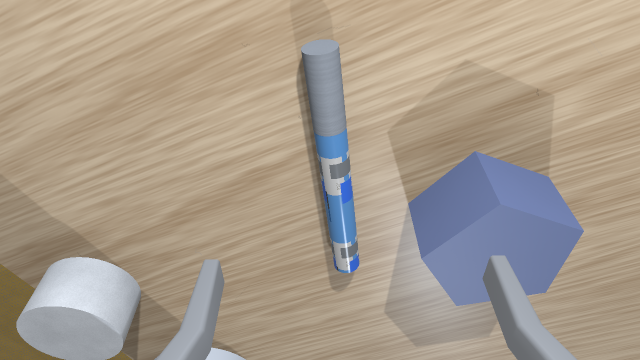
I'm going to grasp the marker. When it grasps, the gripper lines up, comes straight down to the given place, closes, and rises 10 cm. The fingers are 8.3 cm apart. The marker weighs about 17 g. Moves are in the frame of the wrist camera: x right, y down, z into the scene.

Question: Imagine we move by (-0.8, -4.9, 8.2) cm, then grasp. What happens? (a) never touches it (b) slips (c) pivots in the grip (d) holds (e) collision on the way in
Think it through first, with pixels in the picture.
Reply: Open fingertips: (243, 139) and (409, 137)
Their height above the table: 0.4 cm
Way in: clear.
The fingers overlap it by 1.2 cm from their tips.
Width at the pads: 1.7 cm
Once gripped, the pads press on it about 5° from head-on.
Weight: about 17 g
Center of mass: (335, 174), 2.0 cm horizontally from the middle of where it's gripped
The pads can hold that.
Answer: d

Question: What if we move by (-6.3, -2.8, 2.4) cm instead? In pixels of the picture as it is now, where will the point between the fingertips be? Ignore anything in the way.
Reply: (178, 180)

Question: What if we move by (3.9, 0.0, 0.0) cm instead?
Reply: (476, 270)

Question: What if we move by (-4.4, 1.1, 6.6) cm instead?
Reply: (248, 264)

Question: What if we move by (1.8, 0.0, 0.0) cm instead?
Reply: (409, 270)

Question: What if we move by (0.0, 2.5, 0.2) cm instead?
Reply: (353, 348)

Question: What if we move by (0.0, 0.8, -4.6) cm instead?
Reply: (370, 350)
